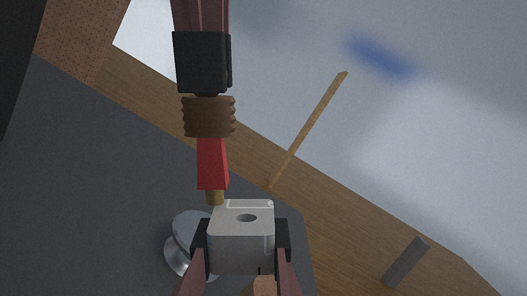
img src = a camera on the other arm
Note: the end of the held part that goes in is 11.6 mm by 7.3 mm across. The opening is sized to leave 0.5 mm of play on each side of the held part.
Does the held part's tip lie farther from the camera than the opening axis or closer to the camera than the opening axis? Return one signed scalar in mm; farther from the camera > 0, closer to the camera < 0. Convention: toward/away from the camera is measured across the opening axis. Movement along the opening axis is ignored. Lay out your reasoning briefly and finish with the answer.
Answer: Leading end at (215, 202), opening at (246, 217)
Gap along the axis ≈ 2.1 mm
Pushed straight in, it lands at (215, 205)
Its miss has a component of 14.5 px farther from the camera
Scale that way ≈ 0.91 px/mm
Offset = 14.5 / 0.91 = 15.9 mm
=> +15.9
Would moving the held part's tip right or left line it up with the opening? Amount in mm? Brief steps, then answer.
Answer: Leading end at (215, 202), opening at (246, 217)
Gap along the axis ≈ 2.1 mm
Pushed straight in, it lands at (215, 205)
Its miss has a component of 30.3 px left
Scale that way ≈ 1.67 px/mm
Offset = 30.3 / 1.67 = 18.1 mm
=> 18.1 mm right
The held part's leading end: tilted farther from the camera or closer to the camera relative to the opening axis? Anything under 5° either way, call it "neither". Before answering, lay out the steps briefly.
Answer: If it were straight, the held part would be seen about 59° from end-on
It's seen about 59° from end-on
Its tail end leans 59 - 59 = 0°
=> neither
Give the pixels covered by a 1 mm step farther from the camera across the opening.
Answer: 1.0
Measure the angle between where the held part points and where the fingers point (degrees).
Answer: 0
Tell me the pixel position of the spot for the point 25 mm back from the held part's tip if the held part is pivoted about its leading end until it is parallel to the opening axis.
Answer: (212, 166)
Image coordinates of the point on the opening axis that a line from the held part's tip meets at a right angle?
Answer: (246, 214)
